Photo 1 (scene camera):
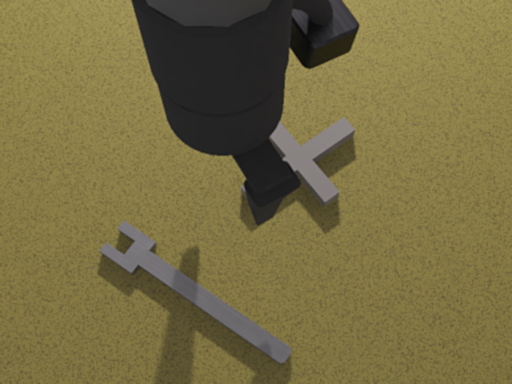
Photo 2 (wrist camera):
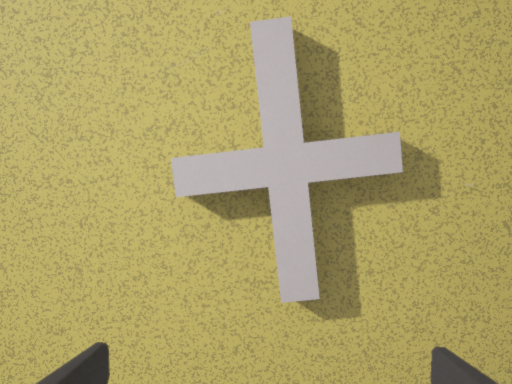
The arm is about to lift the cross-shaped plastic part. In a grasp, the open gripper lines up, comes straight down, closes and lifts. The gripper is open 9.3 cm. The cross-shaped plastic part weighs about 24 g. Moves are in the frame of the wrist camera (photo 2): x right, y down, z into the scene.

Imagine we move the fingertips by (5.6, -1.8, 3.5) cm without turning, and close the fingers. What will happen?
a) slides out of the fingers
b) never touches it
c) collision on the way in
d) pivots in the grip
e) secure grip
c

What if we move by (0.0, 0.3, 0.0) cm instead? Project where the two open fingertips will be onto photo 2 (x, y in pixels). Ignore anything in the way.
(109, 372) and (431, 377)

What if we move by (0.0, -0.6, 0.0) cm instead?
(109, 339) and (431, 343)
